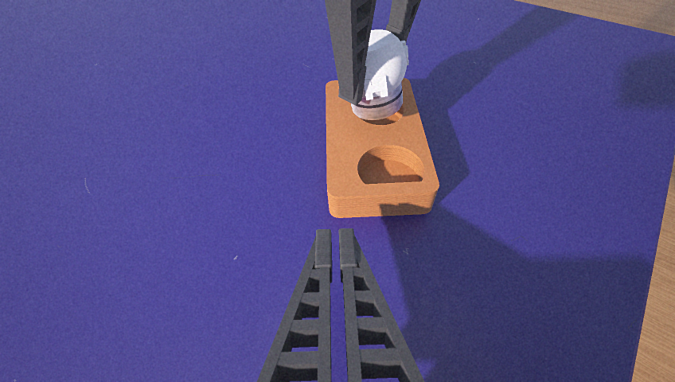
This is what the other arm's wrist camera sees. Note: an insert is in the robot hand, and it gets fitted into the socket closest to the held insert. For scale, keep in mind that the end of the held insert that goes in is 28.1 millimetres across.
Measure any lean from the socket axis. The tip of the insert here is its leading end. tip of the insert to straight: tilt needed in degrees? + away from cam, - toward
+5°
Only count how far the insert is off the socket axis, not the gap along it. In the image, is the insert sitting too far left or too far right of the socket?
Left
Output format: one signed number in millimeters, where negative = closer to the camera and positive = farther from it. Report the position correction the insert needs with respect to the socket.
13.0
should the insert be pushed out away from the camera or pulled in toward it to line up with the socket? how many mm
pushed out away from the camera, 13.0 mm
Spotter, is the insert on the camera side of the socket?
Yes
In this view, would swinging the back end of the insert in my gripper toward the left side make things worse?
Yes
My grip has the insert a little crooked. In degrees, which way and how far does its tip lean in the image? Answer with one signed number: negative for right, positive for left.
-11°
